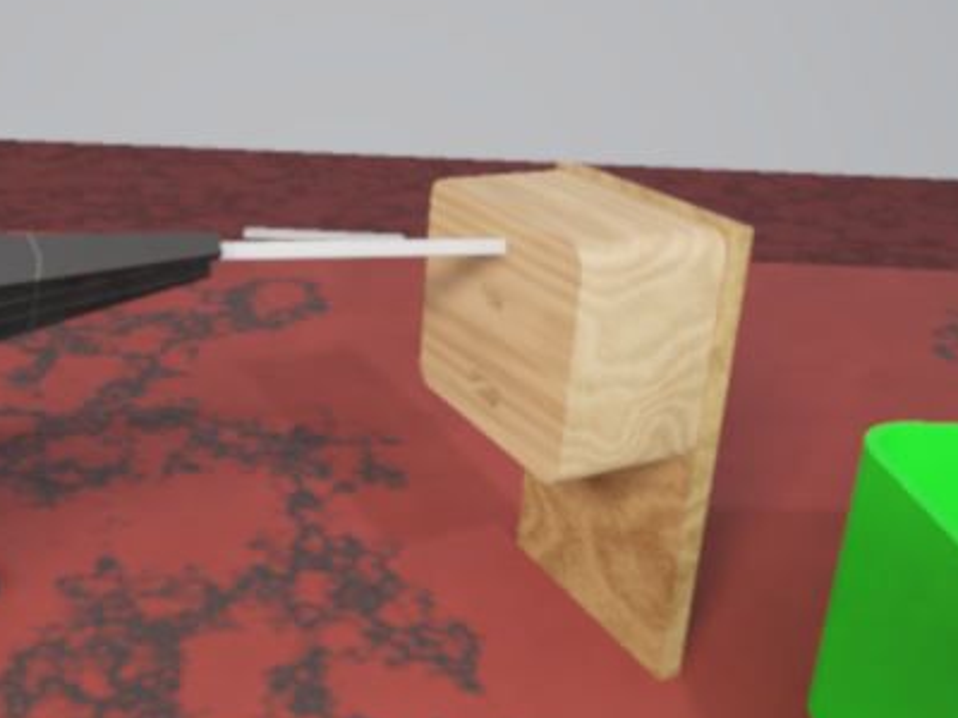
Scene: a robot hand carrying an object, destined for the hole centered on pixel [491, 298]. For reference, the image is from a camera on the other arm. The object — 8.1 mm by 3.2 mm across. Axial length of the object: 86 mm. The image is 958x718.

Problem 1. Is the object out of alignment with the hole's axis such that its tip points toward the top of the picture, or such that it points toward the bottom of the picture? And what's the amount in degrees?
down, 5°

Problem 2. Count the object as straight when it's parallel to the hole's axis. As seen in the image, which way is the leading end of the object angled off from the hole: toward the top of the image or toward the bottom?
bottom

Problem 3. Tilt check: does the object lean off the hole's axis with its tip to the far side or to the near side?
near side

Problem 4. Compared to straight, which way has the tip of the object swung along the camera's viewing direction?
Toward the camera

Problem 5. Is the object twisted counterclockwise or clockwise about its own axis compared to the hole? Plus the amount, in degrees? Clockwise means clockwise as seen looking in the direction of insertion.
Hard to tell from this view: probably between 8° counterclockwise and 38° counterclockwise. I'd look again from closer, or from another side.

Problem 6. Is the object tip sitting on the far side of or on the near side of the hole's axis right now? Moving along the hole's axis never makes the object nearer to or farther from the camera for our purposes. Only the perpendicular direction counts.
near side

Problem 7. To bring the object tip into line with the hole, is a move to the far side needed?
yes

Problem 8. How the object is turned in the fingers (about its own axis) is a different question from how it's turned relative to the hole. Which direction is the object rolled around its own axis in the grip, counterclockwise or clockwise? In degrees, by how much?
Can't tell exactly from this view: probably between 27° clockwise and 3° counterclockwise. I'd look again from closer, or from another side.

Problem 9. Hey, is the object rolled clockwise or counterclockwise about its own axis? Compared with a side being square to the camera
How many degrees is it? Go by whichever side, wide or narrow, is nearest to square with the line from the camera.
Hard to tell from this view: somewhere between 25° clockwise and 5° counterclockwise. A closer look or another angle would help.

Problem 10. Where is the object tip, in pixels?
[496, 246]

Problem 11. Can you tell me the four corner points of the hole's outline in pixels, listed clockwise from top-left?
[481, 283], [503, 296], [501, 314], [480, 300]

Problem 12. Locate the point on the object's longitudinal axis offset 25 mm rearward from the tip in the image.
[390, 248]

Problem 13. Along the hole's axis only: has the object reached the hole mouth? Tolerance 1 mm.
yes

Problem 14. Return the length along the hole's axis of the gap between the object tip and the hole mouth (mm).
1 mm

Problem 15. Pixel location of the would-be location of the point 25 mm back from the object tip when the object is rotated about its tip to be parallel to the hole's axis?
[394, 257]
